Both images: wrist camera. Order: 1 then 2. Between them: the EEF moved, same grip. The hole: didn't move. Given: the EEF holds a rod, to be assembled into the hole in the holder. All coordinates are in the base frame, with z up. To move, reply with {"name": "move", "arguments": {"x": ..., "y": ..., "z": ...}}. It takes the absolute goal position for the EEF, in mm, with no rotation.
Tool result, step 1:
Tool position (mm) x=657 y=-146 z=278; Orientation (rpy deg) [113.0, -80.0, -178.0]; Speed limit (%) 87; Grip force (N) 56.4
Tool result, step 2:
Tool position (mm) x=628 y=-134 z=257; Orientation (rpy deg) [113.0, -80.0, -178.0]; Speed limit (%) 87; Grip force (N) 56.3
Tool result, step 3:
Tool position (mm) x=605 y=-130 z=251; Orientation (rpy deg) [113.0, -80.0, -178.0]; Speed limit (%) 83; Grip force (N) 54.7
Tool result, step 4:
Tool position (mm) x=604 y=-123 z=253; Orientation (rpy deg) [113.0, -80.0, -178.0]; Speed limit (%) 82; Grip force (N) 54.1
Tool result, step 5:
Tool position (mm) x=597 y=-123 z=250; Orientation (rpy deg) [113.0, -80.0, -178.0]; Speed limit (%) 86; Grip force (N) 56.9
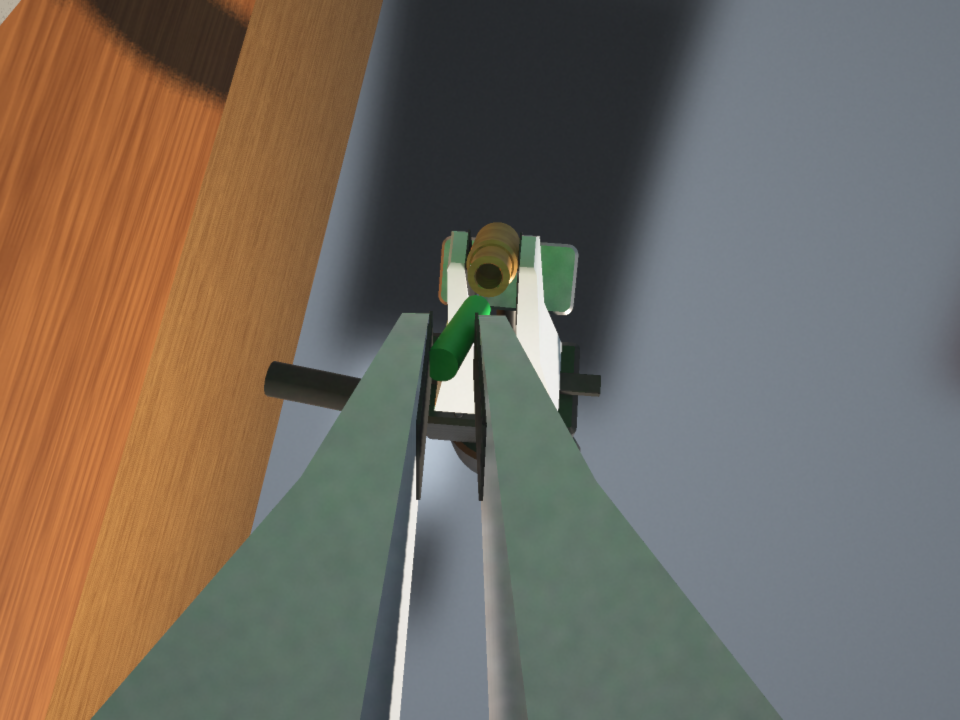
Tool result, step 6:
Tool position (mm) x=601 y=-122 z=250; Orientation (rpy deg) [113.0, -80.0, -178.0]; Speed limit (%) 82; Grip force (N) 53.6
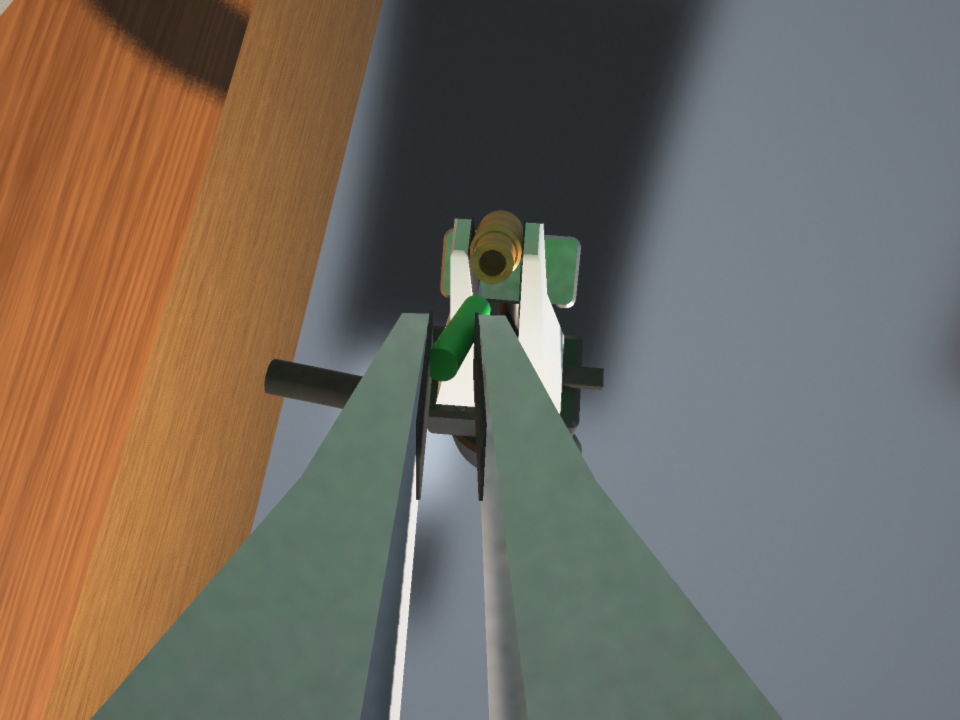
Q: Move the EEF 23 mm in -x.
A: {"name": "move", "arguments": {"x": 578, "y": -122, "z": 250}}
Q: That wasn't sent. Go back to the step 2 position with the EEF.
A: {"name": "move", "arguments": {"x": 628, "y": -134, "z": 257}}
